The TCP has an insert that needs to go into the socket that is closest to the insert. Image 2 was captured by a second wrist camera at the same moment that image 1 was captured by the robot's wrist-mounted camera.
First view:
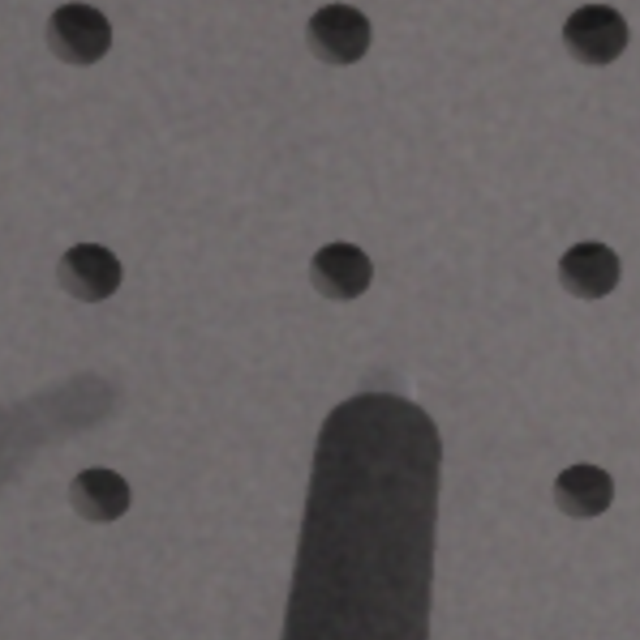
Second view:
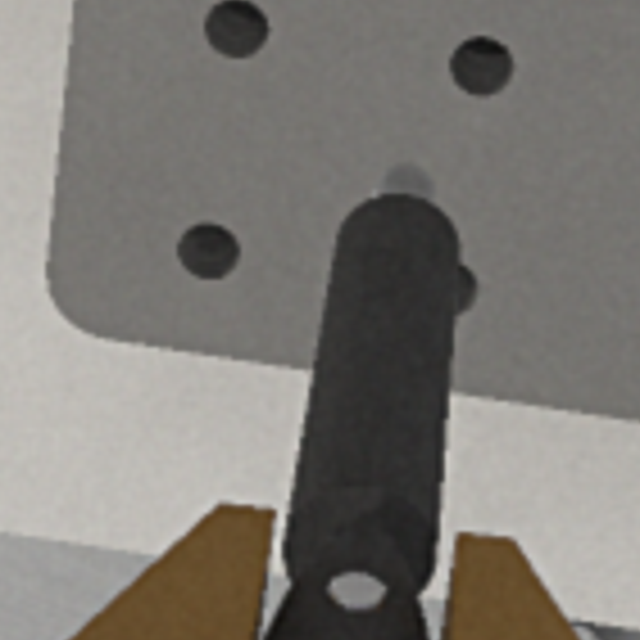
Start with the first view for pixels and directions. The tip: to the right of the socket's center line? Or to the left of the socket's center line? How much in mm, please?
Right, 3.0 mm

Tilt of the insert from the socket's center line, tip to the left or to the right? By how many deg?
Right, 3 deg

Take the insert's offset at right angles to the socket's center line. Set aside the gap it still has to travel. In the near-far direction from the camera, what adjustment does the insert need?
Move it farther from the camera.
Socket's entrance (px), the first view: (340, 271)
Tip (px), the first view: (386, 391)
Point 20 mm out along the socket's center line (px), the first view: (331, 413)
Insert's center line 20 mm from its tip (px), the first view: (364, 566)
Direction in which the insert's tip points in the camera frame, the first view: [-0.01, -0.31, 0.95]
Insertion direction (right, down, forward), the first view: [-0.05, -0.33, 0.94]
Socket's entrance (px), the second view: (482, 66)
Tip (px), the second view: (405, 191)
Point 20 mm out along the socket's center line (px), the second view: (458, 197)
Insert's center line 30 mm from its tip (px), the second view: (369, 480)
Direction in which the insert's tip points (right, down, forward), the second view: [-0.01, -0.31, 0.95]
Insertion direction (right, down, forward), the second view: [0.03, -0.28, 0.96]
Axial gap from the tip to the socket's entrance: 18.8 mm
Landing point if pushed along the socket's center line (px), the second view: (433, 70)
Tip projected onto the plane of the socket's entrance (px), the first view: (388, 260)

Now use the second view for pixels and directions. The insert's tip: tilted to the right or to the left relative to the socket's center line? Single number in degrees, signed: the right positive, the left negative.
-3

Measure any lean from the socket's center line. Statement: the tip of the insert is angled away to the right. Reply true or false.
false
